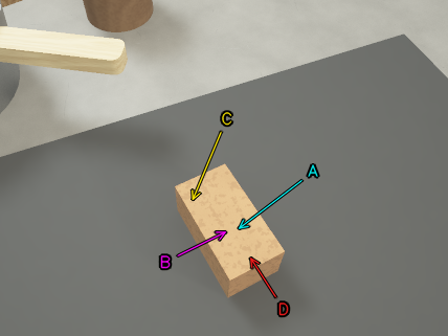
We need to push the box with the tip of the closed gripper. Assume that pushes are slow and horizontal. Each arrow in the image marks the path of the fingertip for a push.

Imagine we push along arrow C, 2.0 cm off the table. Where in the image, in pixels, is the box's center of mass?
(226, 228)

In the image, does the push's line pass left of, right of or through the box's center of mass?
Left of it

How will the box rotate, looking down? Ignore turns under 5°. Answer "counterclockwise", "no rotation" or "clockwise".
counterclockwise
